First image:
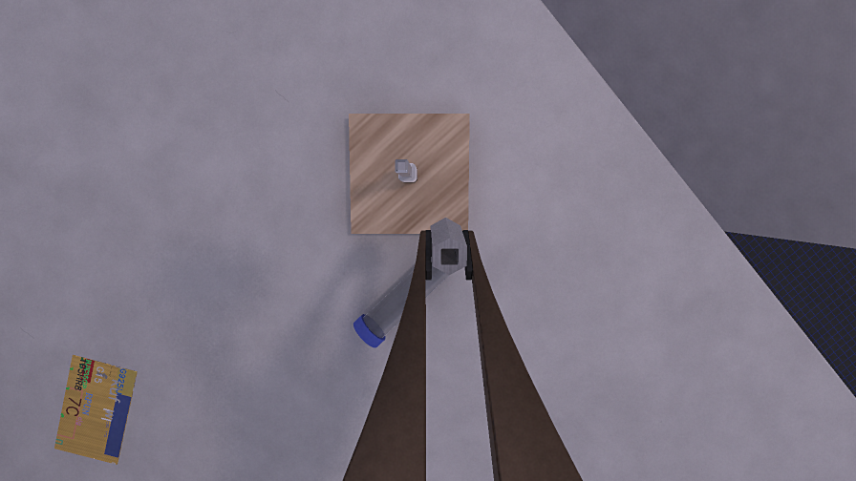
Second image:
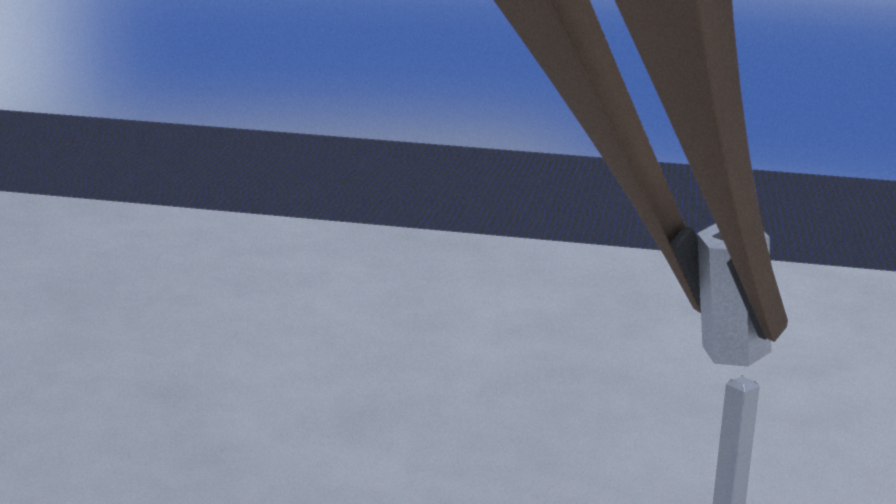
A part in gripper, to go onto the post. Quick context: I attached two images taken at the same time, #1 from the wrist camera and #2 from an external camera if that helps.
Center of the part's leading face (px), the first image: [445, 233]
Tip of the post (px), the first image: [401, 165]
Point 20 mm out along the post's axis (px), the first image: [398, 163]
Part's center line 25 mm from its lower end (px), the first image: [449, 253]
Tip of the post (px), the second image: [743, 380]
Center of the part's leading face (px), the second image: [736, 350]
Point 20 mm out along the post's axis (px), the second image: [751, 306]
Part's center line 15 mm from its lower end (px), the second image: [734, 291]
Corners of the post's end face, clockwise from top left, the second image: [728, 379], [741, 374], [757, 381], [744, 385]
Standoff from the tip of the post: 22.6 mm
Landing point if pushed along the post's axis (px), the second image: [726, 441]
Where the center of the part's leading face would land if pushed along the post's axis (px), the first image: [443, 229]
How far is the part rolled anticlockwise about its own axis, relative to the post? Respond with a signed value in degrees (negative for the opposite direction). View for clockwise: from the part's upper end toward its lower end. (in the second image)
0
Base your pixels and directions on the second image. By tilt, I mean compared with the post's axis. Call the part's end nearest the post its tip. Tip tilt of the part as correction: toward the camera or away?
As correction, the tip should be tilted 10° toward the camera.
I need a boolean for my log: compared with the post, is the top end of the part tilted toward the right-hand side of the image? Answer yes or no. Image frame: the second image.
no
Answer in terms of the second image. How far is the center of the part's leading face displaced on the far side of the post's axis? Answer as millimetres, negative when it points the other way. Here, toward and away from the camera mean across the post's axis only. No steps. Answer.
-37.6
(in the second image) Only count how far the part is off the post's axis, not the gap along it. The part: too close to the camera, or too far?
Too close
